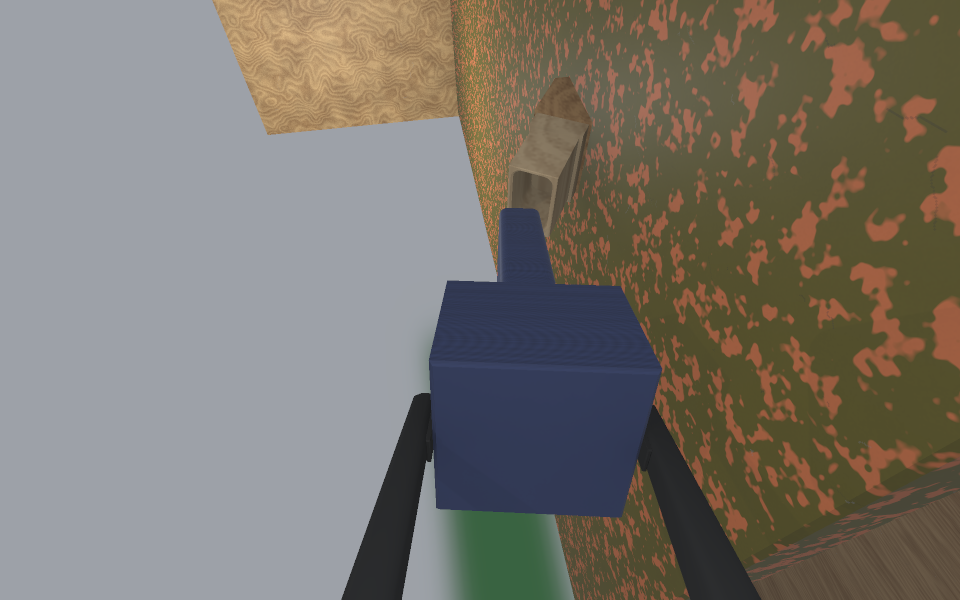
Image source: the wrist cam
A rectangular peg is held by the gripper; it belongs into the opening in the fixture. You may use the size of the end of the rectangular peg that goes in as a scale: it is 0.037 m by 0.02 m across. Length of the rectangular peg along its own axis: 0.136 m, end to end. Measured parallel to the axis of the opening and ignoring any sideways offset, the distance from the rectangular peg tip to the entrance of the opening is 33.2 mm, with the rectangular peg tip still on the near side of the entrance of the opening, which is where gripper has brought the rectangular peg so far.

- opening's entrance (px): (529, 203)
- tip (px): (517, 243)
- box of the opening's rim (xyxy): [509, 169, 553, 234]
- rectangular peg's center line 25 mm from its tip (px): (519, 263)
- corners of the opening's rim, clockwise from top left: (512, 169), (553, 180), (545, 234), (509, 223)
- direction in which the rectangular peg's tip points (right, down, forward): [0.04, -0.49, 0.87]
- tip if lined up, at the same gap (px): (507, 243)
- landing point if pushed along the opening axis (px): (539, 202)
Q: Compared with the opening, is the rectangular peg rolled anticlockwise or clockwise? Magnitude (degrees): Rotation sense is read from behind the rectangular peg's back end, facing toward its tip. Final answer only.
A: 4° anticlockwise
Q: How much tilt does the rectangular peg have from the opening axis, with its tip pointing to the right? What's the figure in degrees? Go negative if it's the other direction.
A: -12
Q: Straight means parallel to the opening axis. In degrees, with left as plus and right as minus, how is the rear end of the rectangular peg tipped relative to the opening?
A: -12°
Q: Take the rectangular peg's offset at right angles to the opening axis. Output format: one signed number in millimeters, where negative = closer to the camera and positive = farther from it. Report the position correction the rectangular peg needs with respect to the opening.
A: 4.4
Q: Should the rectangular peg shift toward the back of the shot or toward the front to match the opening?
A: Toward the back
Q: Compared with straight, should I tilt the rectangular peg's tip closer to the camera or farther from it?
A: Closer to the camera.
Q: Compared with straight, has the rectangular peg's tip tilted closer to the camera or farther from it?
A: Farther from the camera.
